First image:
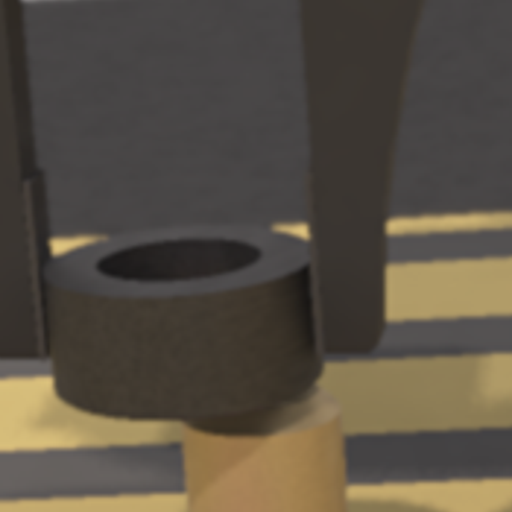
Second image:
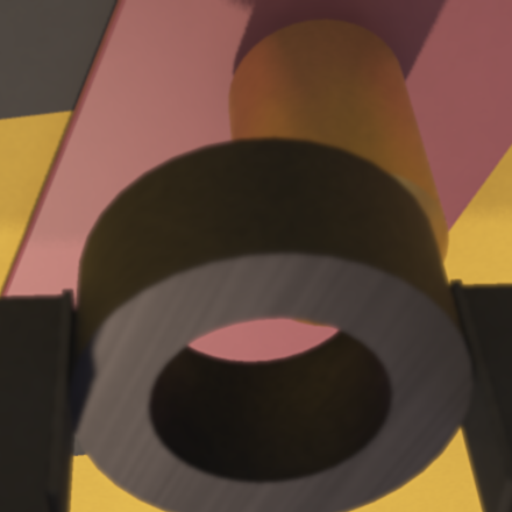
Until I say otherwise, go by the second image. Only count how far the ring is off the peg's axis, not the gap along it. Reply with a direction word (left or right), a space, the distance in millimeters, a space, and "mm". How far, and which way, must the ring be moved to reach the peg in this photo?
right 6.7 mm
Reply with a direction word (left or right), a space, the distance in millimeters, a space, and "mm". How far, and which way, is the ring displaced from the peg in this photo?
left 6.7 mm
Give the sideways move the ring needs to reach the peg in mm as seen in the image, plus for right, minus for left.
+6.7 mm
